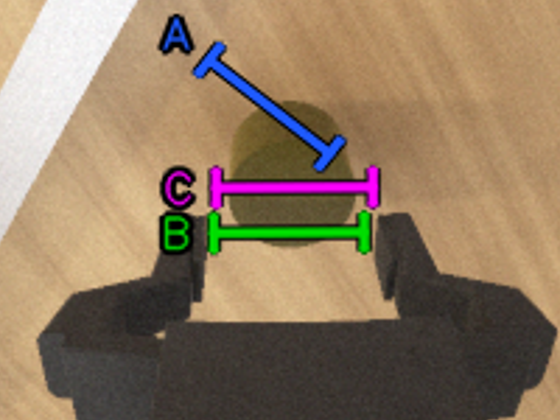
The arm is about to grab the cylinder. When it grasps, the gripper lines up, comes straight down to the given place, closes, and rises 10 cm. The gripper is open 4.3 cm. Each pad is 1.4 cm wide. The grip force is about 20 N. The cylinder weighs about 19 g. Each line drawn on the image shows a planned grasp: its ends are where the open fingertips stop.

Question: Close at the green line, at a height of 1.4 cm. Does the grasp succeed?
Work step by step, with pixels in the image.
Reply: Open fingertips: (213, 233) and (364, 232)
Way in: clear.
The fingers overlap it by 1.1 cm from their tips.
They meet a corner or a slope.
That's too steep for friction to hold.
Answer: No.
